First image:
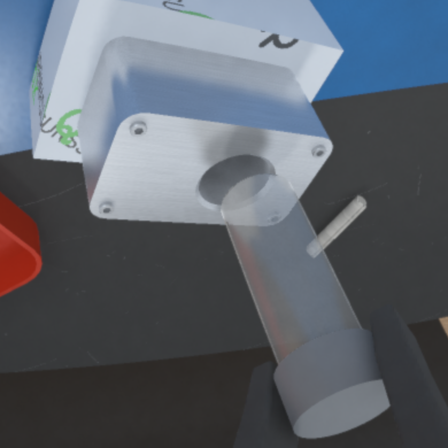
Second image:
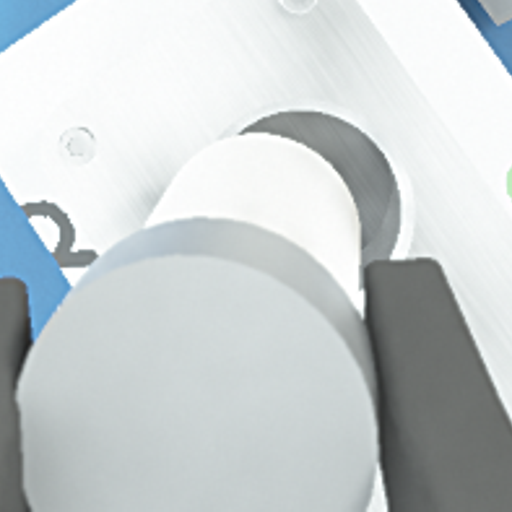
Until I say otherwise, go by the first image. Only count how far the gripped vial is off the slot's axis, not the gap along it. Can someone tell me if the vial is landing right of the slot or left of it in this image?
It's landing right of it.

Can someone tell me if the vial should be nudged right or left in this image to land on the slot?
It should be nudged left.

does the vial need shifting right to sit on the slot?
no

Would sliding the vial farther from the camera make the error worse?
No

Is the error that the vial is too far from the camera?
No

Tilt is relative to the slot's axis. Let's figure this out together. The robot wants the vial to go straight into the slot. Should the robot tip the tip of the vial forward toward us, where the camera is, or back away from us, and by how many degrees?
Forward toward us, 5 degrees.

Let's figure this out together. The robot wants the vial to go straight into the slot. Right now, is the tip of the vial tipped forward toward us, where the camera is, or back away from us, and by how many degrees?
Back away from us, 5 degrees.

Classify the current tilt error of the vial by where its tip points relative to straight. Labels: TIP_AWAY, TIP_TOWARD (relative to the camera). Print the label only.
TIP_AWAY
